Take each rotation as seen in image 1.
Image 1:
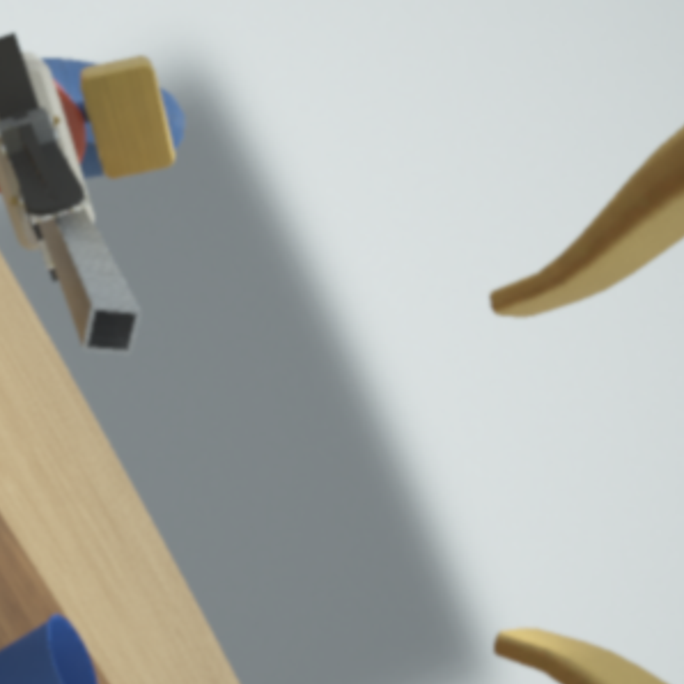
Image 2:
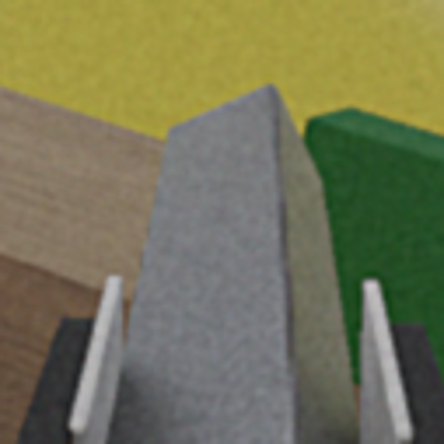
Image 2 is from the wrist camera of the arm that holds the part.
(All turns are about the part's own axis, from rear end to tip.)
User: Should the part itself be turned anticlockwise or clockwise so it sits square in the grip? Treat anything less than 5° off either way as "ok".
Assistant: Anticlockwise
